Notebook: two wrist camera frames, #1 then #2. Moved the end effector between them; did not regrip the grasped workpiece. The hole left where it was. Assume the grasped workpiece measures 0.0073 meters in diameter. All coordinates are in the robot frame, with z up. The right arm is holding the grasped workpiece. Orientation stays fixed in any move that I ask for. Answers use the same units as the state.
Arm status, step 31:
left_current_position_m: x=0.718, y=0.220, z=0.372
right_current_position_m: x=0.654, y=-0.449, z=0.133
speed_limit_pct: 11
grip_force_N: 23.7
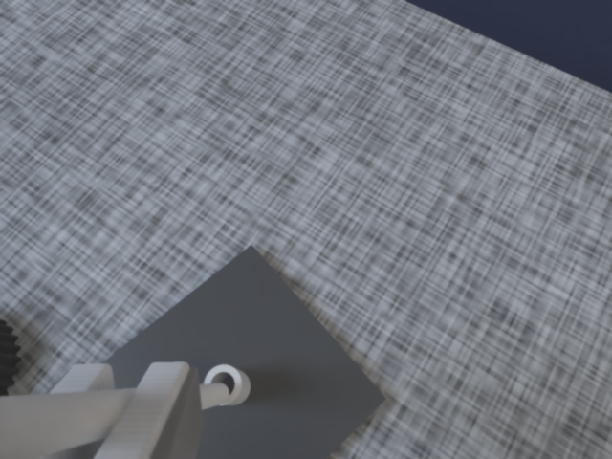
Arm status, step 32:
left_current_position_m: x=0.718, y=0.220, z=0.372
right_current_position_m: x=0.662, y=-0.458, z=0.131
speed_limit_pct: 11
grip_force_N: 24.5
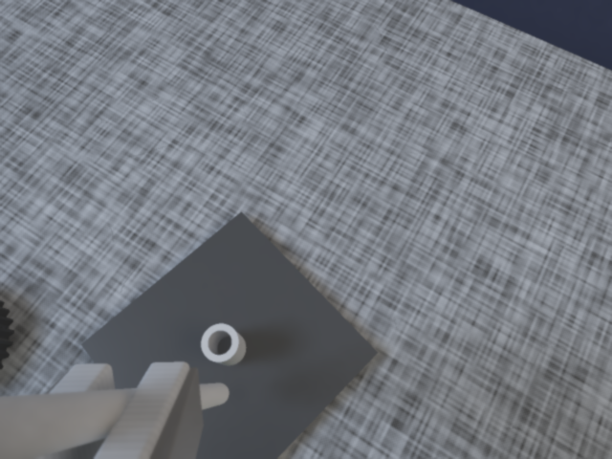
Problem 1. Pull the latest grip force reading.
24.5 N
